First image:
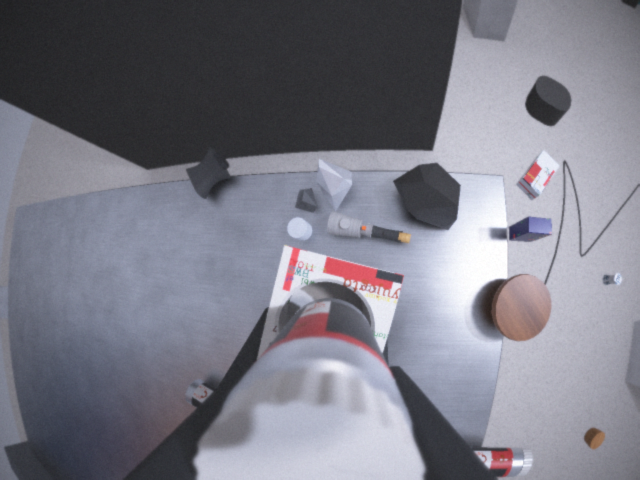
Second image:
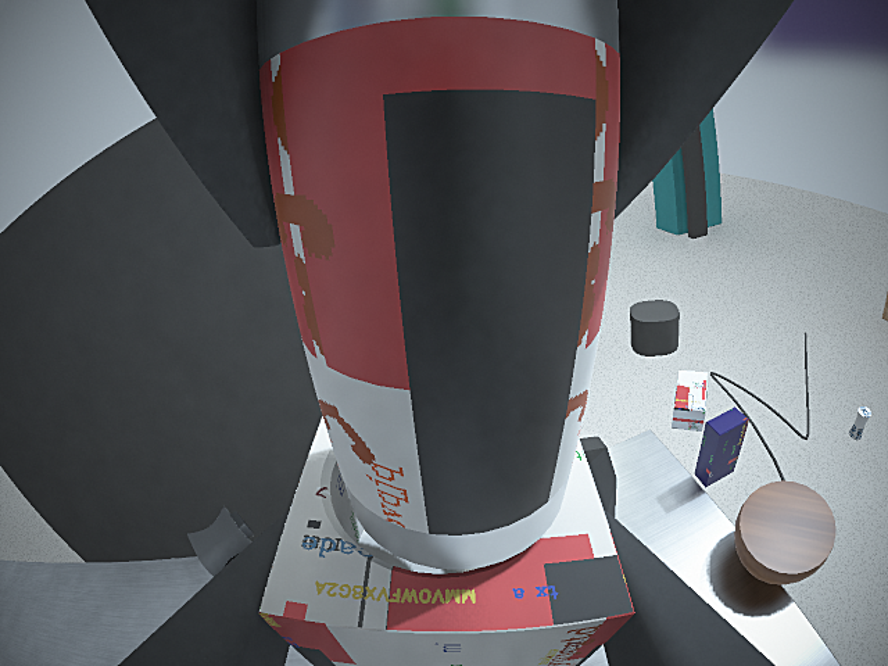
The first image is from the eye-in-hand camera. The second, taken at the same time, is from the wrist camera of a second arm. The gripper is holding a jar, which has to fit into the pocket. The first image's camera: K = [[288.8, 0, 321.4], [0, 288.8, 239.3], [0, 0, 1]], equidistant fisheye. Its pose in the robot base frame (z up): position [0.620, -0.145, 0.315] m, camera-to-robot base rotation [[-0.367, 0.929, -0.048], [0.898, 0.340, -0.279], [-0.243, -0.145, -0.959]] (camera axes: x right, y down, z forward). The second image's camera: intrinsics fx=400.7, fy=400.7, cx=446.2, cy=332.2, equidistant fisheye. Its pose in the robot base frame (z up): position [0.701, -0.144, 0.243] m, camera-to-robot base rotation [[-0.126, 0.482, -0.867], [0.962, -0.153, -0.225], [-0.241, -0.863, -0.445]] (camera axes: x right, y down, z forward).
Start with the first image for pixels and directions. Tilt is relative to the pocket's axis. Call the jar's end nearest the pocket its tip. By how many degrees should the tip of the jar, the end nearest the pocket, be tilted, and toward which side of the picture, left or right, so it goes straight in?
2° to the left

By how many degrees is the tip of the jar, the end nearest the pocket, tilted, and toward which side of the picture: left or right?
2° to the right
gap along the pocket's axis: 1.4 mm
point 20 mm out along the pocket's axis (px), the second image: (439, 385)
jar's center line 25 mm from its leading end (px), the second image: (452, 366)
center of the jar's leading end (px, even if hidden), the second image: (457, 480)

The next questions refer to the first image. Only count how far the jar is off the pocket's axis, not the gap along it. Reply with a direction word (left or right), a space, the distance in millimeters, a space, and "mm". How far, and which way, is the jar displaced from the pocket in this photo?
right 2.0 mm

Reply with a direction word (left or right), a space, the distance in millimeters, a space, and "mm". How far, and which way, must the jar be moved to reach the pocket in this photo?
left 2.0 mm
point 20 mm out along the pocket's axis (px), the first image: (324, 341)

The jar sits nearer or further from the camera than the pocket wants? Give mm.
Further, 4.5 mm.

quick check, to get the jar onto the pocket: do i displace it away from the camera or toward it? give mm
toward the camera, 4.5 mm

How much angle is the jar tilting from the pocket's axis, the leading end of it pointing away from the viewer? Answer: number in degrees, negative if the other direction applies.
0

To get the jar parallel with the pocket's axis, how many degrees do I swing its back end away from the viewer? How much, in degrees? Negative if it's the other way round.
0
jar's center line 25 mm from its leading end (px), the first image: (326, 357)
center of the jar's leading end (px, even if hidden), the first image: (328, 338)
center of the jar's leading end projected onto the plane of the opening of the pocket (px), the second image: (456, 485)
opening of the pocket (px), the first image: (324, 328)
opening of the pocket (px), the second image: (440, 469)
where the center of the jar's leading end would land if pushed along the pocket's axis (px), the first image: (328, 338)
